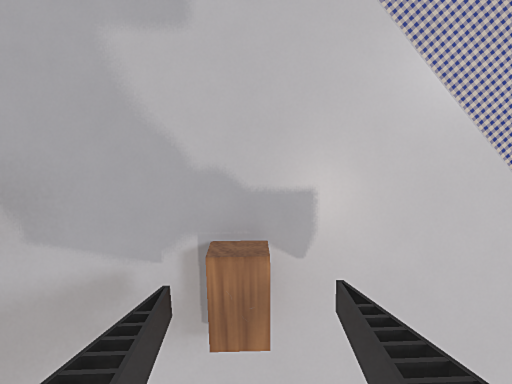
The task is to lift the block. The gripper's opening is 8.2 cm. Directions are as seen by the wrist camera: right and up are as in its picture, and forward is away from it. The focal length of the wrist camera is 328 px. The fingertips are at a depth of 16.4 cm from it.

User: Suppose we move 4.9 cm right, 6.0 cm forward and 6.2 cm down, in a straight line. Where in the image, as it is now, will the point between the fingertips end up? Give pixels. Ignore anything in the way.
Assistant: [325, 360]

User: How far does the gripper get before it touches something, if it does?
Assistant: About 4.9 cm
